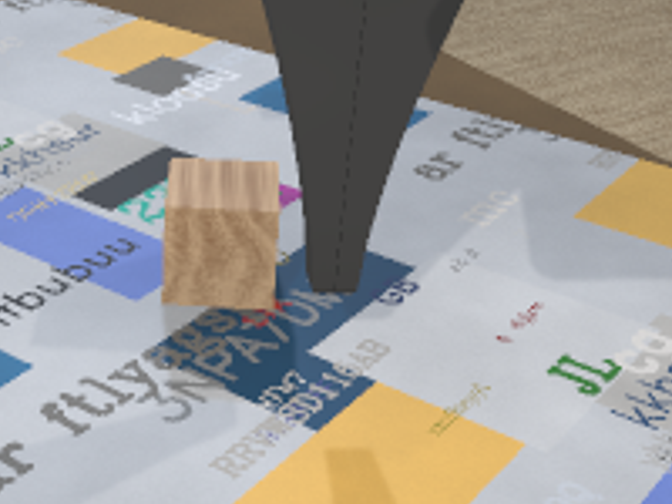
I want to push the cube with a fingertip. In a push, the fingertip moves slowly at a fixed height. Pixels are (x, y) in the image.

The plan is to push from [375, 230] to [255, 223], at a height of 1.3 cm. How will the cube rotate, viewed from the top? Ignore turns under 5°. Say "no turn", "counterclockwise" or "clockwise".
counterclockwise
